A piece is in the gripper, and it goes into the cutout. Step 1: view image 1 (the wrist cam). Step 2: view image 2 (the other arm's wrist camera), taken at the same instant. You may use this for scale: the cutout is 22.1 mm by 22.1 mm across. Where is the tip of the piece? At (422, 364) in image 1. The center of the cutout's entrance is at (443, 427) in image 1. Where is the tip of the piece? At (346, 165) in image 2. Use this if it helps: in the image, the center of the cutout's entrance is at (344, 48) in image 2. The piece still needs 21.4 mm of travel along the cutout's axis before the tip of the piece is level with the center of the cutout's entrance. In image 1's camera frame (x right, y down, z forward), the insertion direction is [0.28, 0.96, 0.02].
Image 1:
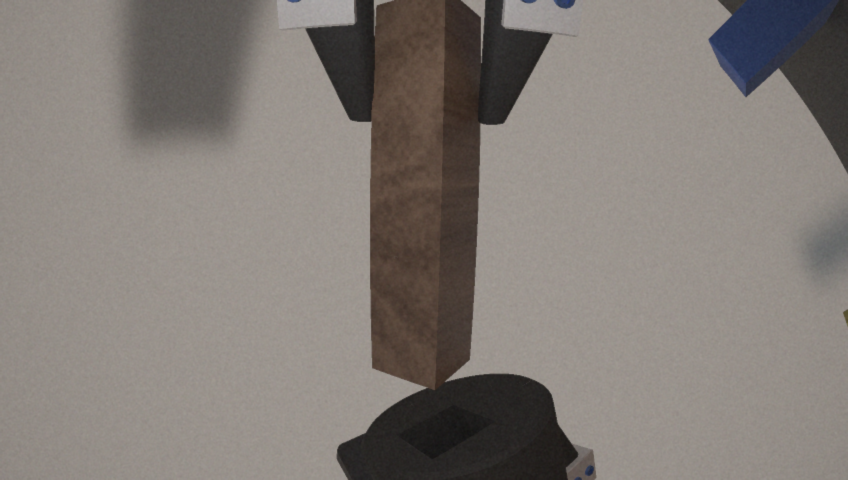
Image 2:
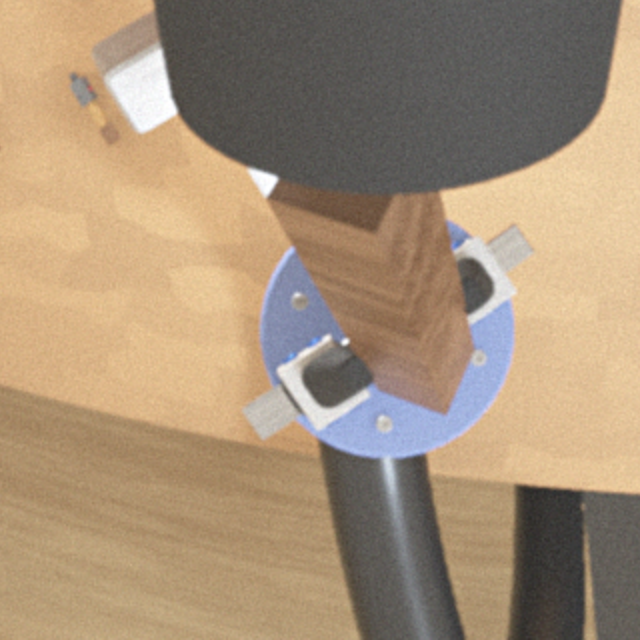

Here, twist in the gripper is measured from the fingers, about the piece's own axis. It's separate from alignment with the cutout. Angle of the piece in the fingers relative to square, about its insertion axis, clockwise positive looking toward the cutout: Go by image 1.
+32°
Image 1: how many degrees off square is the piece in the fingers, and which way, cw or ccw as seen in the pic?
32° cw
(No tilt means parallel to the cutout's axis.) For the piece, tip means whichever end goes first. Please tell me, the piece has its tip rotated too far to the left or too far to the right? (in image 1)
Too far to the left.
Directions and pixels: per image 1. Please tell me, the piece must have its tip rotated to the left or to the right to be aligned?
To the right.
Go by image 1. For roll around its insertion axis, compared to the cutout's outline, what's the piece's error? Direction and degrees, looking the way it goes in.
Counterclockwise 26°
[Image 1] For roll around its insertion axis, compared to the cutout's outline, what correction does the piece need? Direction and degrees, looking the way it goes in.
Clockwise 26°
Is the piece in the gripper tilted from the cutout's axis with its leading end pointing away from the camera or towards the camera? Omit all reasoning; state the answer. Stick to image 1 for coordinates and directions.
Away
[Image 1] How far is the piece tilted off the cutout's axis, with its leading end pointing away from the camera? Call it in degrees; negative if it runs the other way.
11
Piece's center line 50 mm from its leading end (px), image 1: (426, 182)
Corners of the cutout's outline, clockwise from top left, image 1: (395, 432), (452, 402), (495, 419), (432, 457)
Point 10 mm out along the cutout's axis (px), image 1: (434, 398)
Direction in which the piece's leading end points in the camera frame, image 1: [-0.02, 0.99, 0.17]
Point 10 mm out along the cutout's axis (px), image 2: (346, 105)
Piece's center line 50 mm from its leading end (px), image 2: (398, 298)
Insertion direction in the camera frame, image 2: [0.00, -0.79, -0.61]
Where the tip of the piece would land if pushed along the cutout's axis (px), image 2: (341, 48)
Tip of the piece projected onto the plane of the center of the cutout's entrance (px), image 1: (442, 427)
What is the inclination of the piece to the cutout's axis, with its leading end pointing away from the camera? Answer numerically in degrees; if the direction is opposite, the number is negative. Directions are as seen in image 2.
-16
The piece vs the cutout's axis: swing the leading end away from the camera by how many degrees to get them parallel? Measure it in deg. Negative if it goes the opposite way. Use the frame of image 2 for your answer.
16
